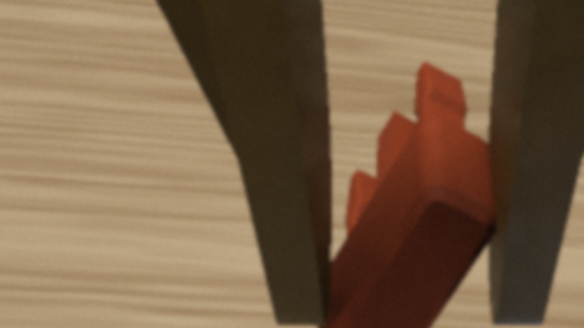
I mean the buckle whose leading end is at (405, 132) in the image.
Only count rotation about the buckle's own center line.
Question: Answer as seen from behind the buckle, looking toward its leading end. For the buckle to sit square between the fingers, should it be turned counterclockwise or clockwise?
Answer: counterclockwise
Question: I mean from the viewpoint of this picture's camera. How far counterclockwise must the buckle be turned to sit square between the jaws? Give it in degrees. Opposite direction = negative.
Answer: 30
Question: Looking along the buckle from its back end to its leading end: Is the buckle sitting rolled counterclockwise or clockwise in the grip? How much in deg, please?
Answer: clockwise, 30 degrees
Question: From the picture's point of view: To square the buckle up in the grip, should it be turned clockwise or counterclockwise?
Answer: counterclockwise
